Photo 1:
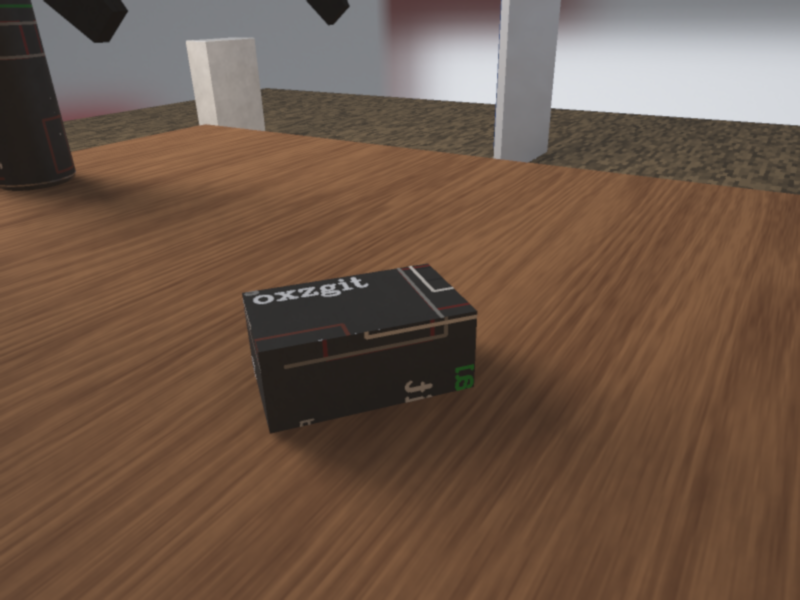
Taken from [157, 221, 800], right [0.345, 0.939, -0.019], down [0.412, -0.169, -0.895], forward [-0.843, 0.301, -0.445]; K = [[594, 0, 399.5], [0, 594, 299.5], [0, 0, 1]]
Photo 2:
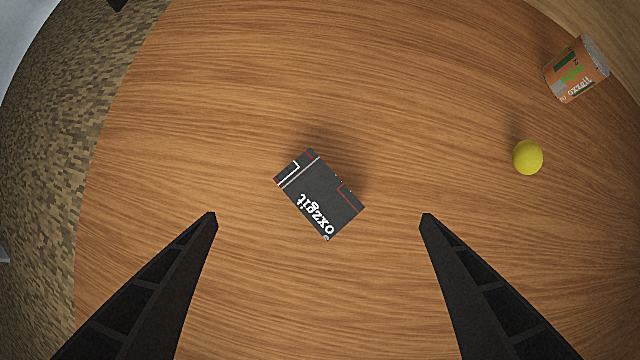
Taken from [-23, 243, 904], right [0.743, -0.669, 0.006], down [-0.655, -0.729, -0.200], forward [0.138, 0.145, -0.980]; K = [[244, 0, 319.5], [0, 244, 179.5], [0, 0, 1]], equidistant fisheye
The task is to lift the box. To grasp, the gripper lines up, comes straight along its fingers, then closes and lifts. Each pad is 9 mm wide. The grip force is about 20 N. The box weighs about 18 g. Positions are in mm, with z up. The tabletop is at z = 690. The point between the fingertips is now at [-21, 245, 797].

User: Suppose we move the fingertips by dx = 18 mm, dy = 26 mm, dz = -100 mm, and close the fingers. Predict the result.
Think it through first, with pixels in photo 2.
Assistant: Open fingertips: [259, 188] and [367, 189]
Their height above the table: 7 mm
Way in: clear.
The fingers overlap it by 30 mm from their tips.
Width at the pads: 61 mm
Once gripped, the pads press on it about 5° from head-on.
Weight: about 18 g
Center of mass: [318, 195]
The pads can hold that.
Answer: It's held firmly, and lifts cleanly.

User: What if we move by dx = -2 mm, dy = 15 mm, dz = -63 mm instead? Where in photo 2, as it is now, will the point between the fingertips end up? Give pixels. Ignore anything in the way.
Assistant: [301, 211]

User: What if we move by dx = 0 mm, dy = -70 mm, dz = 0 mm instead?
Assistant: [417, 326]

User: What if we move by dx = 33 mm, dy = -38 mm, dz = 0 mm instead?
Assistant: [426, 233]

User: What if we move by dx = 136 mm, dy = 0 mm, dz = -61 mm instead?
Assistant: [438, 111]

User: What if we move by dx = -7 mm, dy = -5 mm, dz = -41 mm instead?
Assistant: [315, 238]

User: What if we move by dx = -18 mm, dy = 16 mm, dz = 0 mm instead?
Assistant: [265, 221]

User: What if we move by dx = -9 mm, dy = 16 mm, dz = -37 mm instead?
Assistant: [289, 213]

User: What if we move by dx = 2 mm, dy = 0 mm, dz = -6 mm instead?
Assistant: [322, 219]
